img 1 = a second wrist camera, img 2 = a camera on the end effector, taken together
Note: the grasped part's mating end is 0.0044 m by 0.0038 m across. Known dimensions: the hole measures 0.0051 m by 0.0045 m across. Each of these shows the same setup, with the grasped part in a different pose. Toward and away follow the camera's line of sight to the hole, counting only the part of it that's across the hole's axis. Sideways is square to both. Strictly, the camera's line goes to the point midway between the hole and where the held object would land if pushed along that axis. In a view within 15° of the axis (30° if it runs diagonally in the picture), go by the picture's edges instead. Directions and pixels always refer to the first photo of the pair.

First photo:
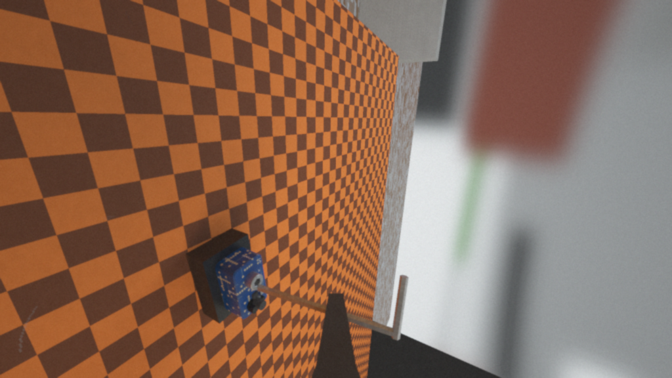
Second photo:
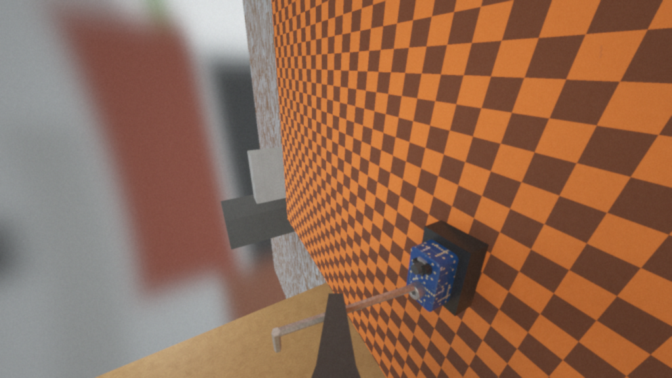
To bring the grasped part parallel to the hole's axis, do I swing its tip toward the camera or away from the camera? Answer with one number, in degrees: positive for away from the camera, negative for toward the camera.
5
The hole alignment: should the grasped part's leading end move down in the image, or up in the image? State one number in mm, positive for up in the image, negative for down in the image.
2.2
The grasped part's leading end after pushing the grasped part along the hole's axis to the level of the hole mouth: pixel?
[258, 287]

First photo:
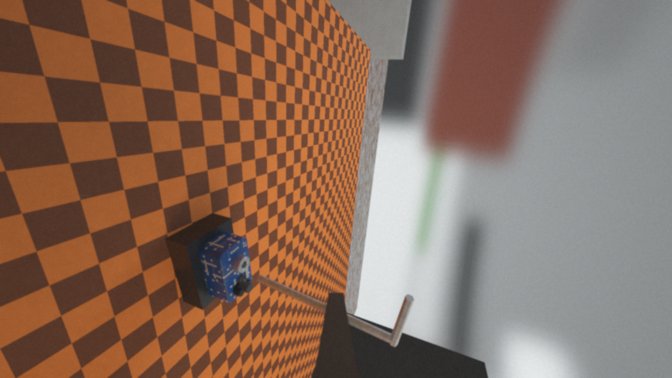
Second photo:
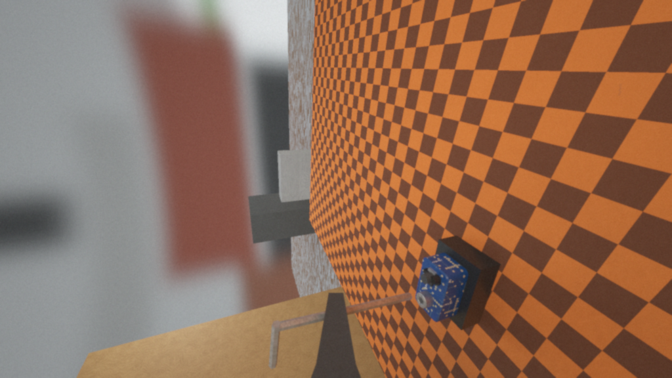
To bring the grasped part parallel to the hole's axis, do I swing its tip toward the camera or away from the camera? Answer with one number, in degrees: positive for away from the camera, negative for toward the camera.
4
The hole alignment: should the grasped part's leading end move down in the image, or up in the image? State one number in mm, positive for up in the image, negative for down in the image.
4.2
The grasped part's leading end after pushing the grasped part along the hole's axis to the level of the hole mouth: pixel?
[246, 273]

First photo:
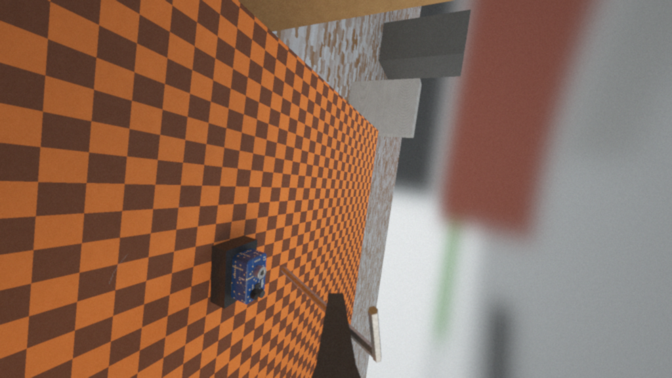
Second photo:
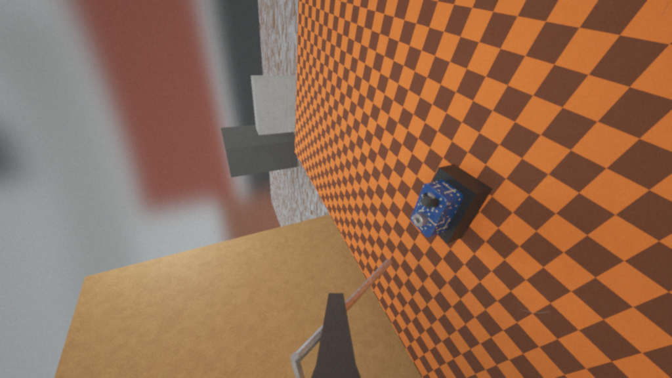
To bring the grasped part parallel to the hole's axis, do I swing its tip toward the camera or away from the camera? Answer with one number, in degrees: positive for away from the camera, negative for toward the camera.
-16
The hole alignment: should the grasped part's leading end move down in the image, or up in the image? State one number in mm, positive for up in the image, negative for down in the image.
-7.6
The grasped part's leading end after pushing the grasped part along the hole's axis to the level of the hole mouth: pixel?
[251, 257]

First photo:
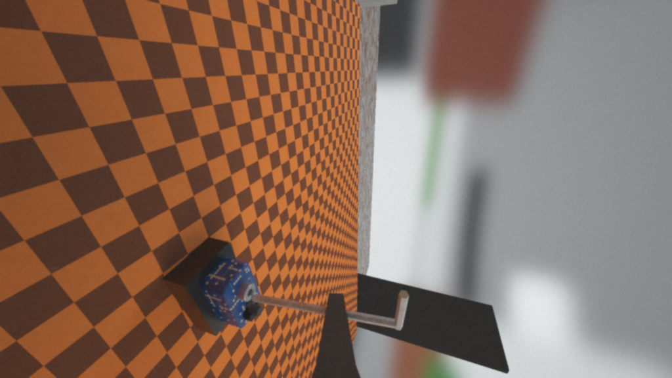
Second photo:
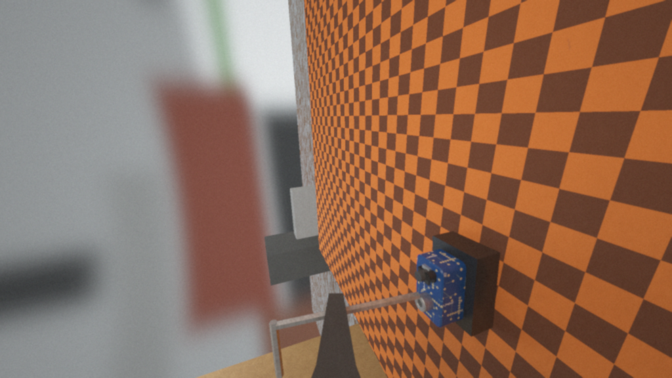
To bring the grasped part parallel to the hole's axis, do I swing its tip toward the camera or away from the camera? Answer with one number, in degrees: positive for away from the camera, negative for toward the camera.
3
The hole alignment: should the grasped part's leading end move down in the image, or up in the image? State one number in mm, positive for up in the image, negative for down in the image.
1.9
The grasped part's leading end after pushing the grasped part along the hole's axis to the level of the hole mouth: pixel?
[253, 297]

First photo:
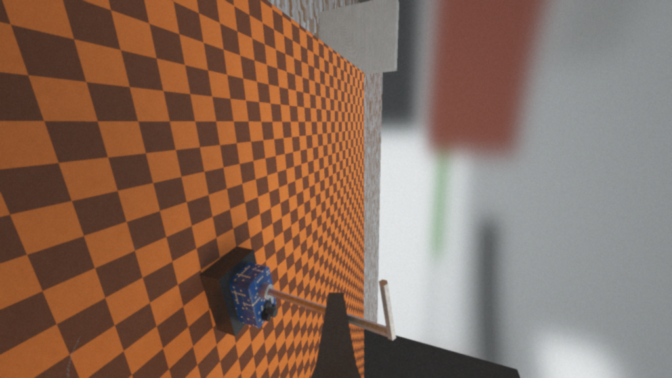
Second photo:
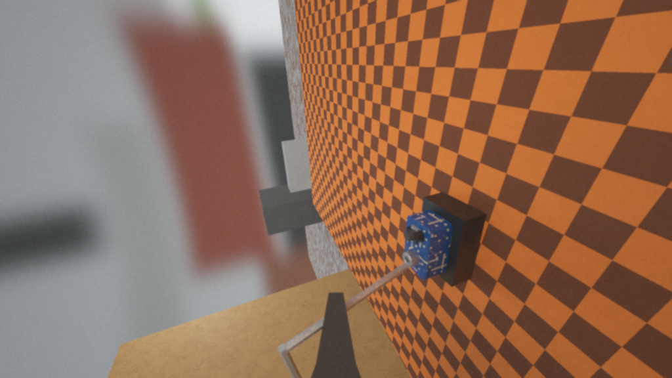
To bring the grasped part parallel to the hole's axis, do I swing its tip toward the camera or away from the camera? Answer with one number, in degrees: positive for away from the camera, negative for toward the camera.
-12
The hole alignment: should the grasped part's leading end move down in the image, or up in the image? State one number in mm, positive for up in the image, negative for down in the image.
-0.3
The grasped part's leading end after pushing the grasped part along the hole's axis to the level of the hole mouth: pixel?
[267, 290]
